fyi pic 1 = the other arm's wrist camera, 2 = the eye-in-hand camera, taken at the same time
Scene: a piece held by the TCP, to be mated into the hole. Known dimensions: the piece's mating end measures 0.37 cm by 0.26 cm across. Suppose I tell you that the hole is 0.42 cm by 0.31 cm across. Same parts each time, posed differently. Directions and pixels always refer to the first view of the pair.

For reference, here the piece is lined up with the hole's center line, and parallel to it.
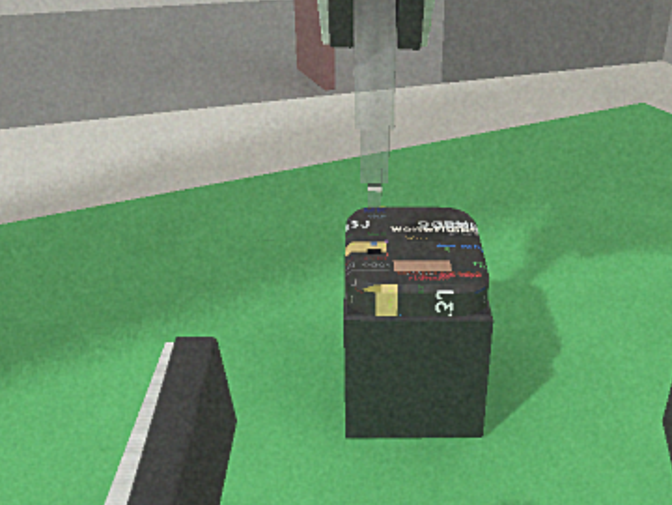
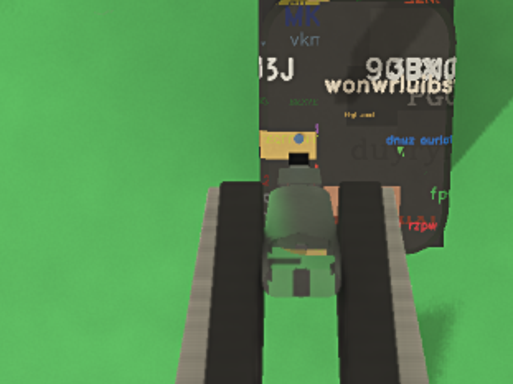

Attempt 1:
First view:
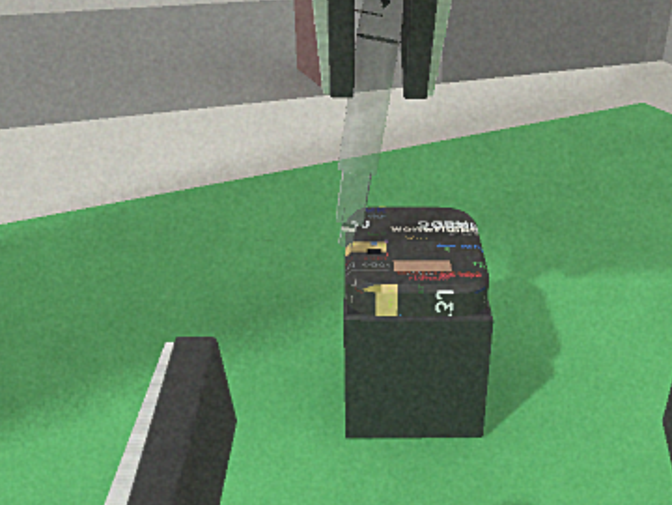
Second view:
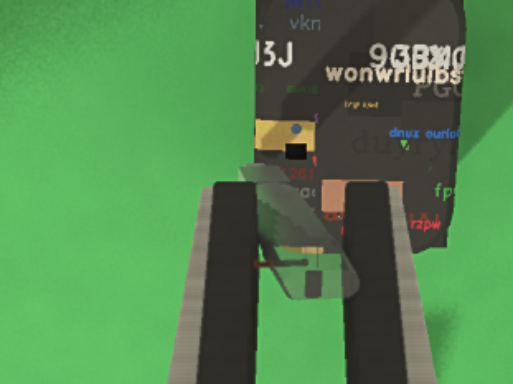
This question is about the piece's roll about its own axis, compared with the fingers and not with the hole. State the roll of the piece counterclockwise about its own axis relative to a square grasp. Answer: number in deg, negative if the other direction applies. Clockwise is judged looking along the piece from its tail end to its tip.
0
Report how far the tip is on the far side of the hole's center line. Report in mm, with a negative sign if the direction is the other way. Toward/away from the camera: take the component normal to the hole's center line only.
-3.1
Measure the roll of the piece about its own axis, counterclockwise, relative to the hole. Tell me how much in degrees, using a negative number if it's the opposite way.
1
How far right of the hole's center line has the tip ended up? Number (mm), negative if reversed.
-7.9
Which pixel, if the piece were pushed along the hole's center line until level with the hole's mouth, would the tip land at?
(345, 256)
